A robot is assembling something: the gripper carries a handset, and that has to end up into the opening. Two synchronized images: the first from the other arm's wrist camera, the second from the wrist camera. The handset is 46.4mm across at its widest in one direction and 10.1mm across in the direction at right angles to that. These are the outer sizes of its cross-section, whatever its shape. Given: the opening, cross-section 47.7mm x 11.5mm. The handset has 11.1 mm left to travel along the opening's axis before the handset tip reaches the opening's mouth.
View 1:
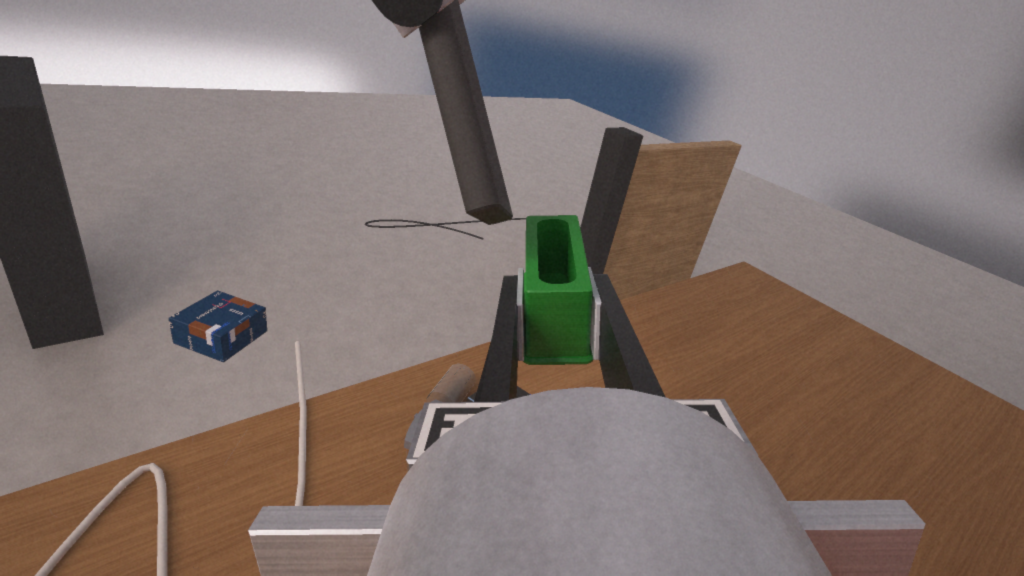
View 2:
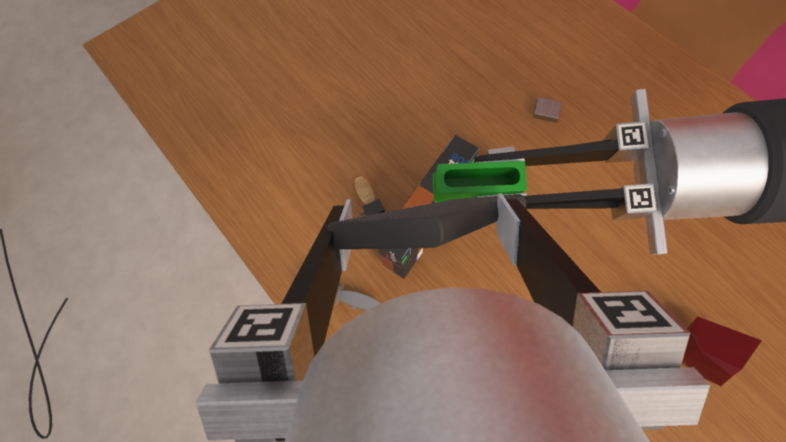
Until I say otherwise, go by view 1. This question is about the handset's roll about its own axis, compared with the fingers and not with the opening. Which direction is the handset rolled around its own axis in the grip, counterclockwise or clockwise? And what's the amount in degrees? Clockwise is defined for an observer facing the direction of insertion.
Counterclockwise, 4°
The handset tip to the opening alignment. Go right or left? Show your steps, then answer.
Tip at (492, 217), opening at (554, 247)
Gap along the axis ≈ 11.1 mm
Pushed straight in, it lands at (494, 248)
Its miss has a component of 60.4 px left
Scale that way ≈ 3.03 px/mm
Offset = 60.4 / 3.03 = 19.9 mm
Answer: Right
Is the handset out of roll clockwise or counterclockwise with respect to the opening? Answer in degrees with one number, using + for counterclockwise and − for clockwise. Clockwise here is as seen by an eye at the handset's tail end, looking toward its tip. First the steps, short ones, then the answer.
Across its tip, its midline runs from (479, 220) to (505, 213)
Matched to the opening, that would run from (479, 220) to (505, 213)
So it's rolled about 0°
Answer: 0
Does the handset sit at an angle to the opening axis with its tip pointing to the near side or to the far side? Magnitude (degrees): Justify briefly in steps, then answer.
If it were straight, the handset would be seen about 67° from end-on
It's seen about 97° from end-on
Its tail end leans 97 - 67 = 30° to the far side, so its tip points to the near side
Answer: Near side, 30°
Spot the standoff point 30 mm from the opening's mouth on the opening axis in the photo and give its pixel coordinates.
(555, 158)
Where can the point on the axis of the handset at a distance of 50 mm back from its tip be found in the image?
(453, 64)
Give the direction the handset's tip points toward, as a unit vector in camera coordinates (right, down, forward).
[0.25, 0.97, 0.03]
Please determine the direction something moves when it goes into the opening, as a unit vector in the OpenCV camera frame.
[0.02, 0.86, 0.51]
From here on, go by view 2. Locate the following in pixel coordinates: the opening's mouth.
(482, 177)
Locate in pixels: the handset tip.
(486, 204)
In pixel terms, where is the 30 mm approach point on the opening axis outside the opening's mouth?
(491, 163)
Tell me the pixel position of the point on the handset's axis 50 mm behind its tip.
(456, 213)
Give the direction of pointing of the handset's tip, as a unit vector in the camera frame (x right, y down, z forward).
[0.47, -0.12, 0.87]
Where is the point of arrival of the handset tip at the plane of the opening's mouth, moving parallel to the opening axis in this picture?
(483, 208)
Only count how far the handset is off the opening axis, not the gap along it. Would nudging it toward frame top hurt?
No
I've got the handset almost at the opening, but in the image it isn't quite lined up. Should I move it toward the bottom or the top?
top
